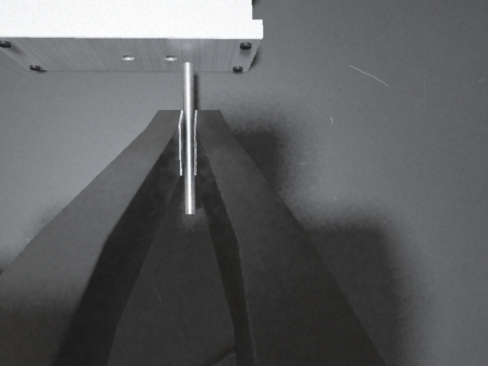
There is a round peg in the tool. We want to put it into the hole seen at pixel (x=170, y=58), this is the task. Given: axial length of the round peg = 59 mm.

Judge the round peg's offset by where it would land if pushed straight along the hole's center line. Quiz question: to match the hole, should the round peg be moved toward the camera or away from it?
Away from it
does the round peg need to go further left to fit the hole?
yes
